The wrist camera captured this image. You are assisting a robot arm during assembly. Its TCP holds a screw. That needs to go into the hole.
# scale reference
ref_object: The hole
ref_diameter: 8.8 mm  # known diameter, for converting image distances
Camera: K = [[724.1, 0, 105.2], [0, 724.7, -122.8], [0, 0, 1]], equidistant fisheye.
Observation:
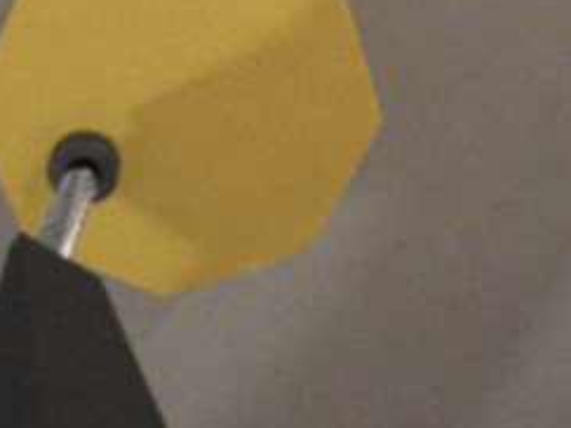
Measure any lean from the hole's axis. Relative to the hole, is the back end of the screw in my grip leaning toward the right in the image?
No
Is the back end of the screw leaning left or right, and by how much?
Left, 5°
